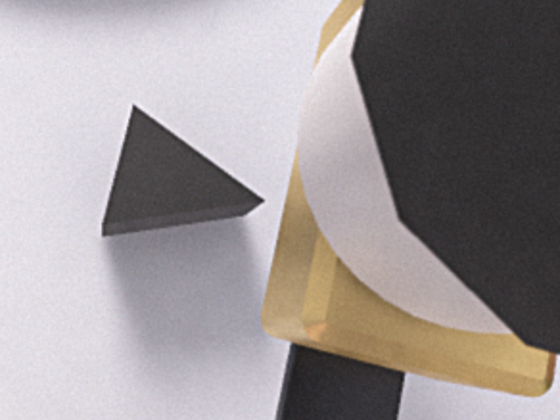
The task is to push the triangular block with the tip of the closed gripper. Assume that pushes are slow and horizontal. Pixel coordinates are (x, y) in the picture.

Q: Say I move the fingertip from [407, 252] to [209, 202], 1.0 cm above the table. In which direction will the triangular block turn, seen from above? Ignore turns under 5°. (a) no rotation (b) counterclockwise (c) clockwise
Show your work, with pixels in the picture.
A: In the picture, it goes mostly left.
The center of mass is at [162, 185].
The push's line passes through the center of mass.
Pushing left, through the center of mass, slides it with almost no turn.
Answer: a
